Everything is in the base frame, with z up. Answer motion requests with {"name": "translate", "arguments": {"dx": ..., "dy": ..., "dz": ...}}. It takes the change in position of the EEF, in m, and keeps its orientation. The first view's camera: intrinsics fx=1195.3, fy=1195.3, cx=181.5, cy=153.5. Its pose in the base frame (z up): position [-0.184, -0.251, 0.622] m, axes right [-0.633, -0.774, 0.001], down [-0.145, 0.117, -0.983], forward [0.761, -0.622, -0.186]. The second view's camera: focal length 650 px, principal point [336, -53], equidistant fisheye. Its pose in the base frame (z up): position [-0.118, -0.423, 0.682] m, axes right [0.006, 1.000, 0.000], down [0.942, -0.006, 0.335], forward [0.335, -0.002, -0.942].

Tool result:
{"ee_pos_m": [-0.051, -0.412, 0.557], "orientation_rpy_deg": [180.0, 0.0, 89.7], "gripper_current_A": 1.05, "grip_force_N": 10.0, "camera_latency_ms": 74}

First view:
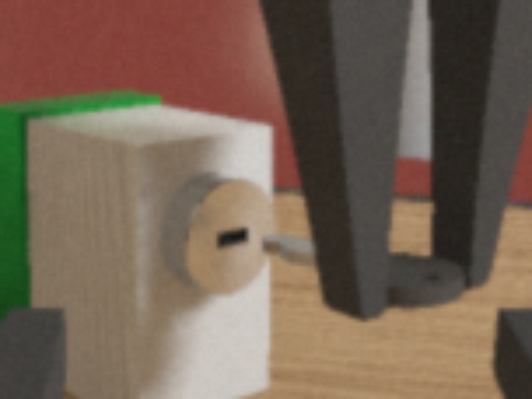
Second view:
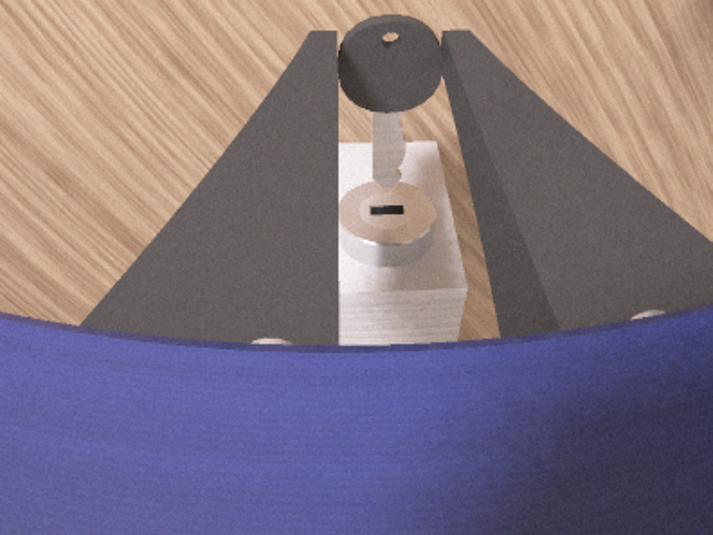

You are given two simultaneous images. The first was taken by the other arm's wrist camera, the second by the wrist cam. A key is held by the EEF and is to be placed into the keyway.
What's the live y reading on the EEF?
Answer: -0.412 m
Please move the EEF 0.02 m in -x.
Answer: {"name": "translate", "arguments": {"dx": -0.020, "dy": 0.000, "dz": 0.000}}
